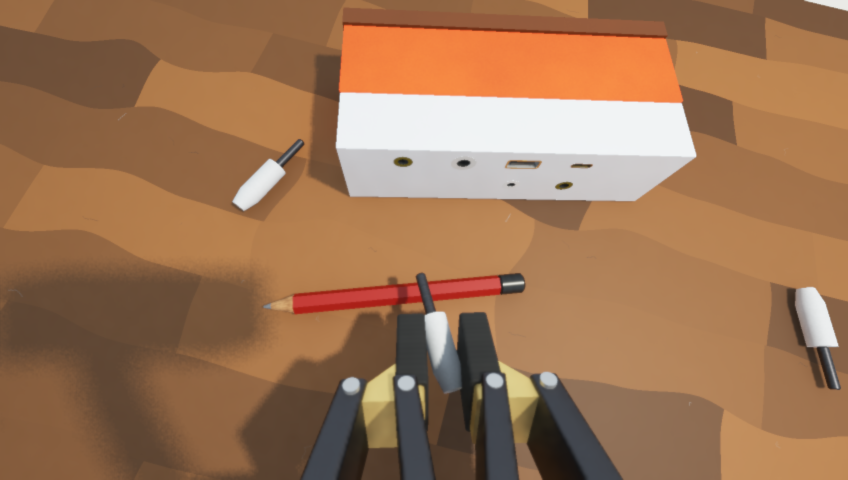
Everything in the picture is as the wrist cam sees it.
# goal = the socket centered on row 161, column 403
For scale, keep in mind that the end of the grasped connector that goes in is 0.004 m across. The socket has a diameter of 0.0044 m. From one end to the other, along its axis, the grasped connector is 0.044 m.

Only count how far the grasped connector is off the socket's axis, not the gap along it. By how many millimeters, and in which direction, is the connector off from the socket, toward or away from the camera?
8 mm away from the camera
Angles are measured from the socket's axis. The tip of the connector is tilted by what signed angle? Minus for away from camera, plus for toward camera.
-12°
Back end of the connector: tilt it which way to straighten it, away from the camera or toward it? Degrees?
Away from the camera, 12°
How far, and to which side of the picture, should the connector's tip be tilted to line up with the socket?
14° to the right
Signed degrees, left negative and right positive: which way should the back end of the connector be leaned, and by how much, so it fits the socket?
-14°
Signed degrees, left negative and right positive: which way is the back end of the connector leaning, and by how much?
+14°
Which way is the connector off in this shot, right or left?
It's off to the right.
